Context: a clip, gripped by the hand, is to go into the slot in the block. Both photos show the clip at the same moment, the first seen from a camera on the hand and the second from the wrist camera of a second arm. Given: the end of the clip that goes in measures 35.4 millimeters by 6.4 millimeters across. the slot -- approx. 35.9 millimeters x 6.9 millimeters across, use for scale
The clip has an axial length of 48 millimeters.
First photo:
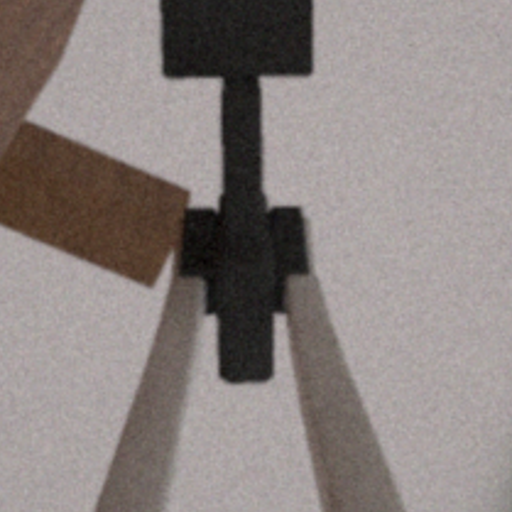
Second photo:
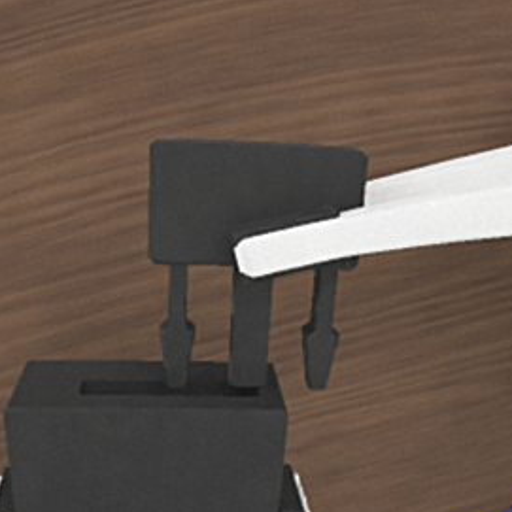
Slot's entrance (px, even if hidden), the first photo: [251, 58]
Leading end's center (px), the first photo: [240, 76]
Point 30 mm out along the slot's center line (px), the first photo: [253, 213]
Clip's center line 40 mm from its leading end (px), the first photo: [244, 296]
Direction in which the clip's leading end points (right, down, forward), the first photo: [-0.01, -0.95, -0.31]
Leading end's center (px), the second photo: [246, 381]
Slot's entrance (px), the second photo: [169, 387]
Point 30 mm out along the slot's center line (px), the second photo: [170, 241]
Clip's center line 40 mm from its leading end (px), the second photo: [257, 185]
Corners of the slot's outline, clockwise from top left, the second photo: [81, 380], [256, 382], [260, 396], [77, 394]
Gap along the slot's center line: 0.7 mm
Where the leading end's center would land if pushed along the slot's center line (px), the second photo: [246, 384]
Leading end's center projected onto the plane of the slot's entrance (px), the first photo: [240, 71]

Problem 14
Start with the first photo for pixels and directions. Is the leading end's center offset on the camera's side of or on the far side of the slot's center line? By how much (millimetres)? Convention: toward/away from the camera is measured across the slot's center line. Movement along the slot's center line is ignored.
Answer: Camera's side, 15.7 mm

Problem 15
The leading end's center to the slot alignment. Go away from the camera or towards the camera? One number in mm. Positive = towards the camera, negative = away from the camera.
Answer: -15.7
